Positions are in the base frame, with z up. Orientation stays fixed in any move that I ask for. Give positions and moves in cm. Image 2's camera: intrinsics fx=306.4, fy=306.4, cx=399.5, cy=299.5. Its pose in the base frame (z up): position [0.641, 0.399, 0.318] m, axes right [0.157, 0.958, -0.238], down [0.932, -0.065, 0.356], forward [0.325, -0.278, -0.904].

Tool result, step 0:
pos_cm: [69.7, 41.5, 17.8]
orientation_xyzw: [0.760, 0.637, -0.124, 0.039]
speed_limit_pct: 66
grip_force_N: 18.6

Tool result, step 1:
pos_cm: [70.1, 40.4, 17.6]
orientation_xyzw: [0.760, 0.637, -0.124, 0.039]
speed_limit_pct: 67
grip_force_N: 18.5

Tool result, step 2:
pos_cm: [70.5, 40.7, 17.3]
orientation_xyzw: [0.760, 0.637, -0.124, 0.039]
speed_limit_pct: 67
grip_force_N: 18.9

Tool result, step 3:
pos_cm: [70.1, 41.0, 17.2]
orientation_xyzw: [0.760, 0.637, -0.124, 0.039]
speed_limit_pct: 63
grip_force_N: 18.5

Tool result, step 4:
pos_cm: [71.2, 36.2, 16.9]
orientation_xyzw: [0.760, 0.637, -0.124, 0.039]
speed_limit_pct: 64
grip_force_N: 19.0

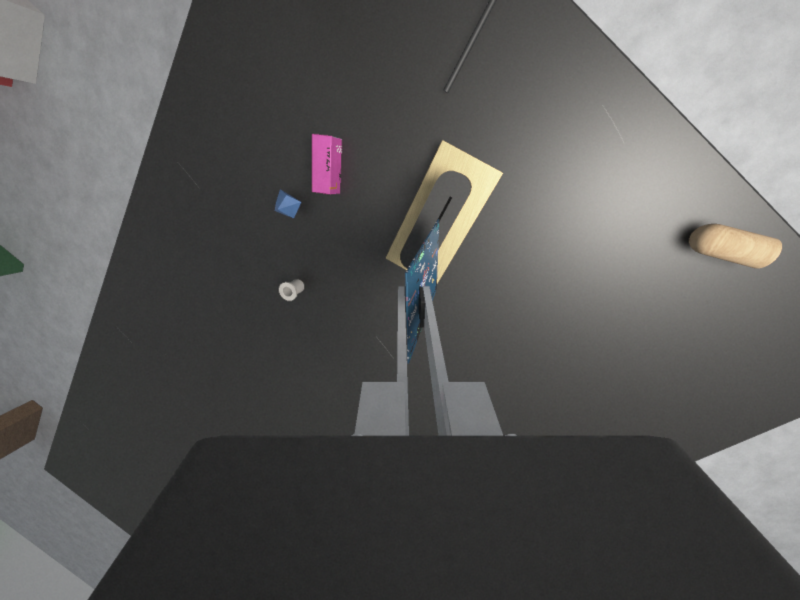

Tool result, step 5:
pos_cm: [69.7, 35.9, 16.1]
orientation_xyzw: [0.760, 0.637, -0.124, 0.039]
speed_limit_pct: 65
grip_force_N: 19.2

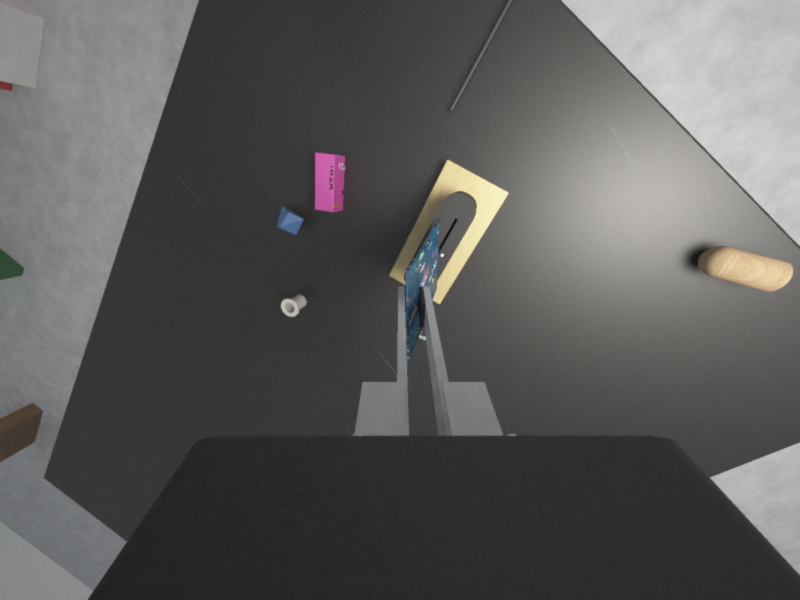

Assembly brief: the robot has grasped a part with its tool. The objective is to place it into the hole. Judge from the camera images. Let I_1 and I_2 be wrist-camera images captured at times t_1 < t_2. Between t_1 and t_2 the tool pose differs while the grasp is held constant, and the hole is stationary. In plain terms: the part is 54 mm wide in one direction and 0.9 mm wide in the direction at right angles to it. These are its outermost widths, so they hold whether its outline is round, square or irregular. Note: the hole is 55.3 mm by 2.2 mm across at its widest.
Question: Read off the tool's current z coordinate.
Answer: 16.1 cm
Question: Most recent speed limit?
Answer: 65%
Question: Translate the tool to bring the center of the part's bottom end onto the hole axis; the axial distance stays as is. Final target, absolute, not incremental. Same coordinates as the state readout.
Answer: [69.6, 35.8, 16.1]
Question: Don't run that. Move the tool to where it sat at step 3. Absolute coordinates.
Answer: [70.1, 41.0, 17.2]
